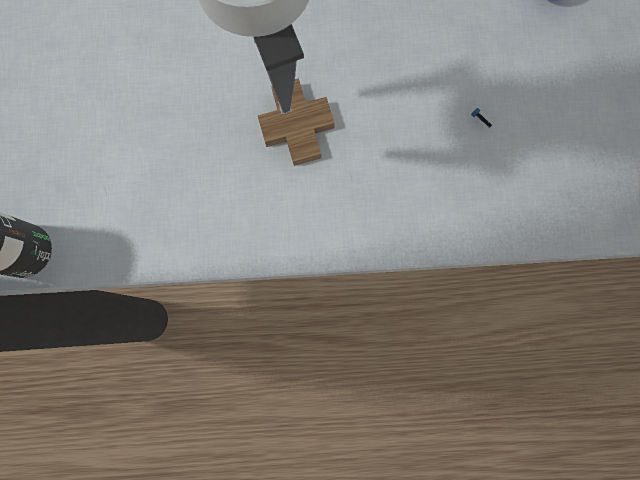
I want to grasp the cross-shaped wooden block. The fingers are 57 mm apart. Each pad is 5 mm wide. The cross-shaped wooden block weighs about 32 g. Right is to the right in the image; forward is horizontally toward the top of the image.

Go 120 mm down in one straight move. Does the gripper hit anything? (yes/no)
yes
